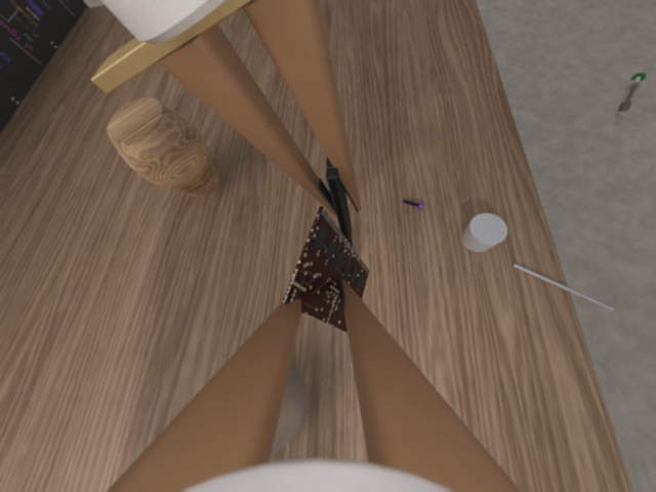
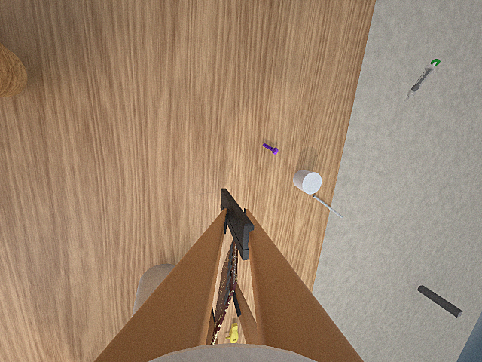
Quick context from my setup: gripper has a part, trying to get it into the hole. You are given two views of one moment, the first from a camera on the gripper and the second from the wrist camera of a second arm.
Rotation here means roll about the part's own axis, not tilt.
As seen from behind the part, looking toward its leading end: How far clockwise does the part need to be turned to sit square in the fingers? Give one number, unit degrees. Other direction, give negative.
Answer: +27

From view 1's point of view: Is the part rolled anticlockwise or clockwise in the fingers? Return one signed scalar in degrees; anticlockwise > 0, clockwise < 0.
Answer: +27
